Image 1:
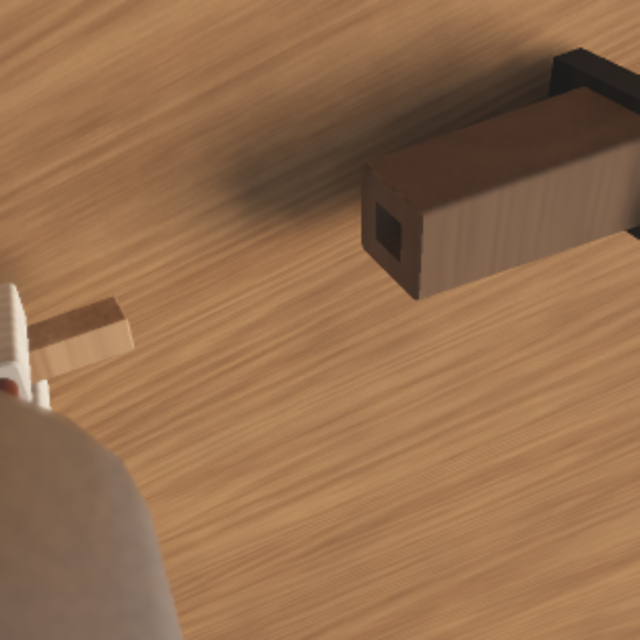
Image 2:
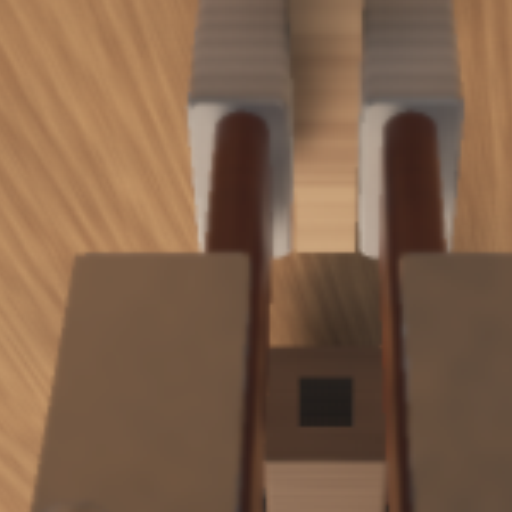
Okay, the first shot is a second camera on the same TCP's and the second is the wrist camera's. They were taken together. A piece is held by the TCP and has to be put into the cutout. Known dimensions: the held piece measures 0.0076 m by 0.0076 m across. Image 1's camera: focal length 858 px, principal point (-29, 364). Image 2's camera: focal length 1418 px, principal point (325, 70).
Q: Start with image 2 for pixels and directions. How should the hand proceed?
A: It's lined up and straight, so guide it straight in.
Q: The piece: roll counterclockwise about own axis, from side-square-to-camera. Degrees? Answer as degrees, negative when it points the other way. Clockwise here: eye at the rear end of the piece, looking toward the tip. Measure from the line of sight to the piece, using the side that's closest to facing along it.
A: 0.0
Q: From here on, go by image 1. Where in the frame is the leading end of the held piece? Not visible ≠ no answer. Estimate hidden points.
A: (125, 321)
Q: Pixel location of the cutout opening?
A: (388, 232)
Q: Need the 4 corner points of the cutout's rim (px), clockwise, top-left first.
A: (376, 201), (401, 224), (400, 263), (375, 239)
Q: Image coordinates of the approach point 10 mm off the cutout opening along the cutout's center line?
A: (335, 250)
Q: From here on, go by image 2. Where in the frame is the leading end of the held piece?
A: (325, 230)
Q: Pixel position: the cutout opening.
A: (326, 401)
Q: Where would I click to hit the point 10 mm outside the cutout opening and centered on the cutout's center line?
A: (326, 373)
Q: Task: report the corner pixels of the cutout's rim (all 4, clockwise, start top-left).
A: (299, 376), (353, 376), (353, 427), (298, 427)
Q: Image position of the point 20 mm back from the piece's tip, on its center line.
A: (325, 141)
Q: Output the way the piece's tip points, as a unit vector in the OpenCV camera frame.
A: [0.00, 0.62, 0.78]
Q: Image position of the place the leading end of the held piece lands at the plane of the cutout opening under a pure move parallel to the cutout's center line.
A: (325, 399)
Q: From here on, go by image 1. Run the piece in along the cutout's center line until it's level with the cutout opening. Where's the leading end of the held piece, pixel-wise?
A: (387, 231)
